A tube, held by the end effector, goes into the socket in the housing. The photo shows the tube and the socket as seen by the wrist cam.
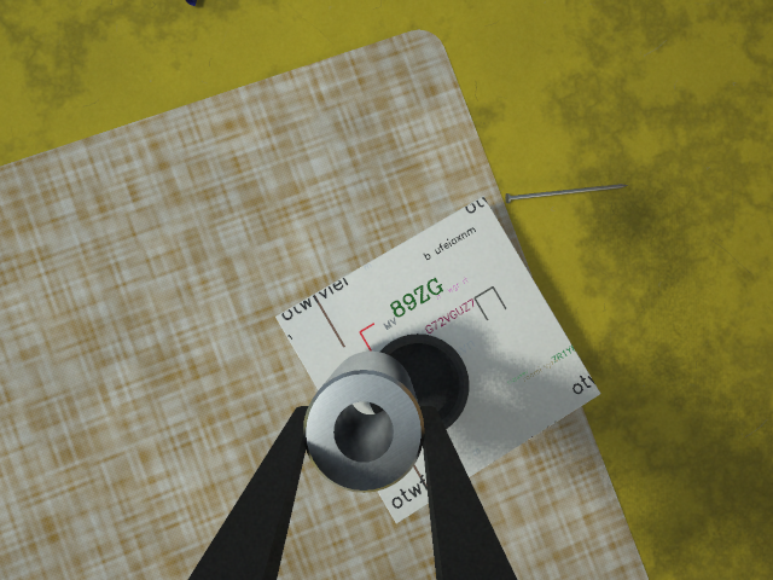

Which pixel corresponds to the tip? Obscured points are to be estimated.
x=370, y=393

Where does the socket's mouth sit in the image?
x=418, y=386

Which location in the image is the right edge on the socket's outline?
x=460, y=385

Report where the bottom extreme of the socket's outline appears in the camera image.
x=418, y=428

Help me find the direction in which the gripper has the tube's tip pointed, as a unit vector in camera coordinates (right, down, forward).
[0.00, 0.04, 1.00]

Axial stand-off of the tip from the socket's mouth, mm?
Can't tell exactly when looking along the axis: about 8 to 30 mm. A look from the side would settle it.

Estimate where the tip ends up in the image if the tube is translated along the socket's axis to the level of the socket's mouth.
x=369, y=386

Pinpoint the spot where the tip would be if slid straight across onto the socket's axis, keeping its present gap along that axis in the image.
x=423, y=393

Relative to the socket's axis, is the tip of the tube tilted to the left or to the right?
Right

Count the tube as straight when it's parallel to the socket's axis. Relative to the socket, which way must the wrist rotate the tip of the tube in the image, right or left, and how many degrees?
Left, 3 degrees

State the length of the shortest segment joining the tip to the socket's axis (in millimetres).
23.5 mm
